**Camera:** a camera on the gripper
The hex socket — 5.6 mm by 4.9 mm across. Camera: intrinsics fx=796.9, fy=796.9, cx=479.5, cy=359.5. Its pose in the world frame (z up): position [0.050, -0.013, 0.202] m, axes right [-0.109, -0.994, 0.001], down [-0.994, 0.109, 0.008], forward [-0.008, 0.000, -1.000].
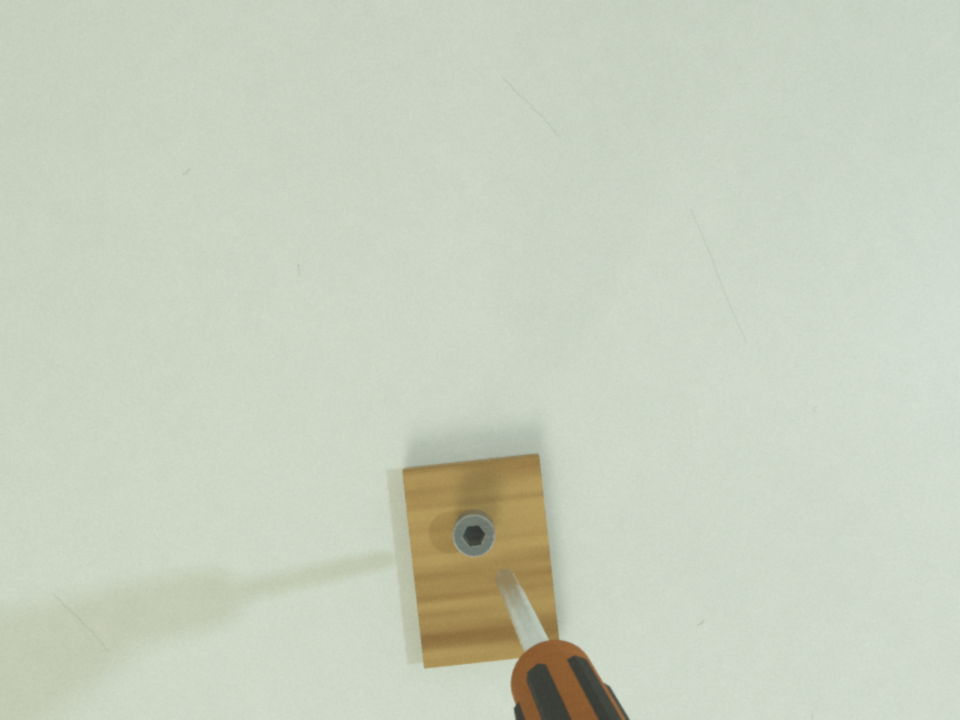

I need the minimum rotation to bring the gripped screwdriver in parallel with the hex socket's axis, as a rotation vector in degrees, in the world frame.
[-7, 5, 0]
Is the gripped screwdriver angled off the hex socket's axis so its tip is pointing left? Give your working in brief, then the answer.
Tip at (505, 578)
50 mm back along its center line: (557, 690)
If it were straight, that would be at (515, 669)
The difference has a component of 41.7 px right
At about 6.46 px/mm, that's 41.7 / 6.46 = 6.5 mm
Its rear end leans asin(6.5 / 50) = 7° that way, so its tip points left
Answer: yes
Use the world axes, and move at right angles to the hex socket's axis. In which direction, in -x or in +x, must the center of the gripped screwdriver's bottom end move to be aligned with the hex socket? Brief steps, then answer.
Move right ≈ -6.9 mm, along [-0.11, -0.99, 0.00]
Move down in the image ≈ -5.0 mm, along [-0.99, 0.11, 0.00]
x: -6.9 × -0.11 + -5.0 × -0.99 = 5.7 mm
Answer: +x
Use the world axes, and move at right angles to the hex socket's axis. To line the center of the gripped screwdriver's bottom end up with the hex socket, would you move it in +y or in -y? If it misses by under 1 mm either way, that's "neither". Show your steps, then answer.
Move right ≈ -6.9 mm, along [-0.11, -0.99, 0.00]
Move down in the image ≈ -5.0 mm, along [-0.99, 0.11, 0.00]
y: -6.9 × -0.99 + -5.0 × 0.11 = 6.3 mm
Answer: +y
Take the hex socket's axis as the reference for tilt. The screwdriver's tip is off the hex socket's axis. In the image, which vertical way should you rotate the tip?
Down
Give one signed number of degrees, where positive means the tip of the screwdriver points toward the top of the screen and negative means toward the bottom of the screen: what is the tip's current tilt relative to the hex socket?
4
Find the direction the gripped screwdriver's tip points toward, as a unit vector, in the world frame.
[0.09, 0.12, -0.99]
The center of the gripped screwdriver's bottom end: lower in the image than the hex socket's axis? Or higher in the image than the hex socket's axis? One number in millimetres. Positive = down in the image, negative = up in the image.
5.0
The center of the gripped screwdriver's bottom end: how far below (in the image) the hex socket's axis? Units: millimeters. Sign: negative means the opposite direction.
5.0
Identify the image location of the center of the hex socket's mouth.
(473, 536)
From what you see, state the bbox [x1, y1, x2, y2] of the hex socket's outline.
[462, 525, 485, 546]
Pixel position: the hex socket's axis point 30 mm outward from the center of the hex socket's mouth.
(473, 569)
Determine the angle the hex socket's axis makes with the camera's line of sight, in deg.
13
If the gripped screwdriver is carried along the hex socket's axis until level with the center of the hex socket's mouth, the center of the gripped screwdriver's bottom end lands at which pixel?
(502, 556)
